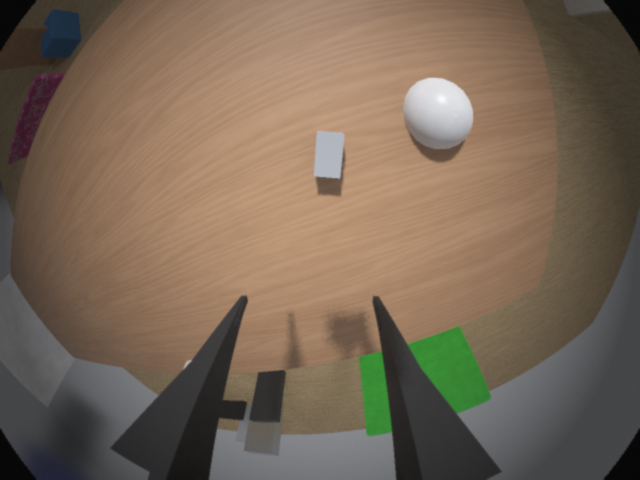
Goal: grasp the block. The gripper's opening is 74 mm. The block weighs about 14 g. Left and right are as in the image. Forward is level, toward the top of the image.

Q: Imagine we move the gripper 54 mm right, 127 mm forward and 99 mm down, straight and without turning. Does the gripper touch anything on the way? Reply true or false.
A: true
